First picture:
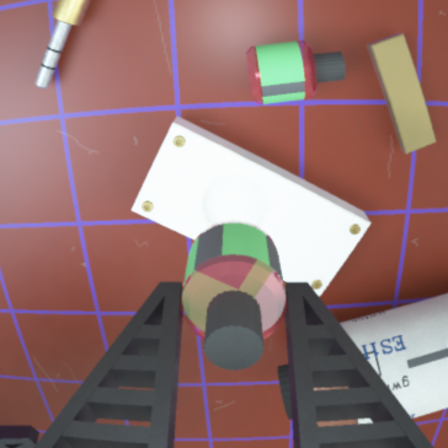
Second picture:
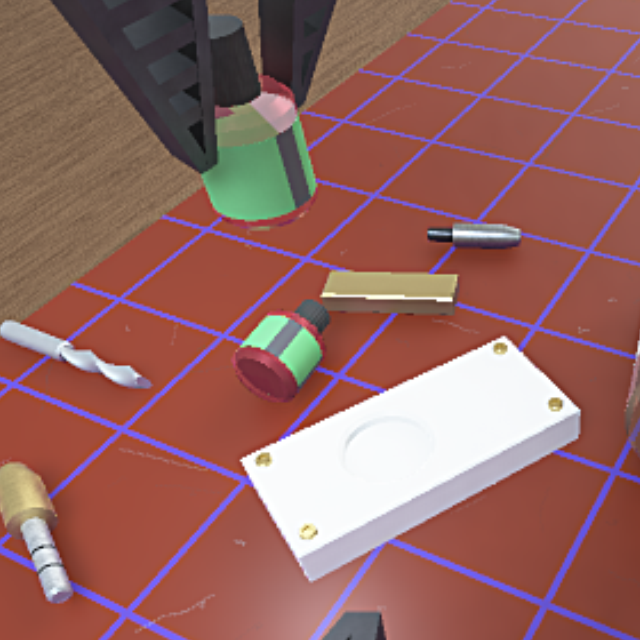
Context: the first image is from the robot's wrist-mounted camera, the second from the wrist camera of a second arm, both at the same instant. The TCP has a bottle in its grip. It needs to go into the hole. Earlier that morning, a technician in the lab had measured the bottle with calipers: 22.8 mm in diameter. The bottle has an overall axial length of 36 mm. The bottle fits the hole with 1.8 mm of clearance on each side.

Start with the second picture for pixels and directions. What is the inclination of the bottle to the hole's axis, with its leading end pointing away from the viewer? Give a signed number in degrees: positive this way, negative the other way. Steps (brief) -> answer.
If it were straight, the bottle would be seen about 61° from end-on
It's seen about 61° from end-on
Its back end leans 61 - 61 = 0°
So: 0
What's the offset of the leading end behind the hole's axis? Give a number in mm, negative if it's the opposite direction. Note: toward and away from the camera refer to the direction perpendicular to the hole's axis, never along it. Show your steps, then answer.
The second picture: leading end at (268, 205), hole at (386, 445)
The first picture: leading end at (233, 257), hole at (234, 207)
Let g be the gap along the axis, d the offset away from the second picture's camera, and s the offset to the right in the second picture
s ≈ -11.8 mm
In the second picture it looks 58.2 mm out along the axis: 0.68 g + 0.73 d + 0.03 s = 58.2
In the first picture it looks 12.7 mm out along the axis: 0.39 g - 0.67 d + 0.63 s = 12.7
Solving: g = 72.8 mm, d = 12.4 mm
So: 12.4
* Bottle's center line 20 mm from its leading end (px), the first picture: (233, 301)
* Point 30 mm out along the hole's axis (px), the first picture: (234, 240)
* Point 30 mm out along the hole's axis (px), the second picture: (367, 370)
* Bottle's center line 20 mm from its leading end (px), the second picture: (239, 115)
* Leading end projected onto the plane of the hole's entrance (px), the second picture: (339, 426)
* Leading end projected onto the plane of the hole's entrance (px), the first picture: (233, 168)
